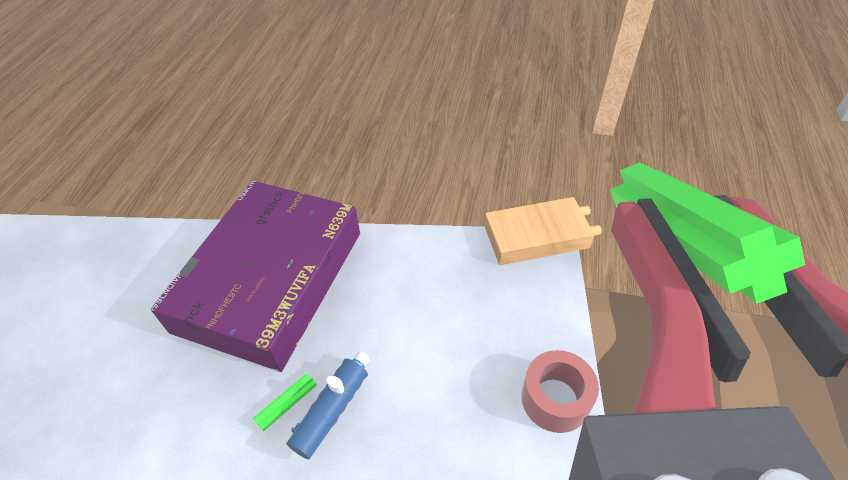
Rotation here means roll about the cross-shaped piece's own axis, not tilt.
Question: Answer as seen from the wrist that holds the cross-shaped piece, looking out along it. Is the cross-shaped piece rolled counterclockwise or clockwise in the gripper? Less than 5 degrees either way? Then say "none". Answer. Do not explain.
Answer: counterclockwise
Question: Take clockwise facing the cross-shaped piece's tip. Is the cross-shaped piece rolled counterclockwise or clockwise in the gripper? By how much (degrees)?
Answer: clockwise, 21 degrees
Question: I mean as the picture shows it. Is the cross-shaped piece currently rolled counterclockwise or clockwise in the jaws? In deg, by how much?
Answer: counterclockwise, 21 degrees
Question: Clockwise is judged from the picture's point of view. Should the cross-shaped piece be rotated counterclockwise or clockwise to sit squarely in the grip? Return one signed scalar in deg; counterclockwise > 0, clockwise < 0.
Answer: -21
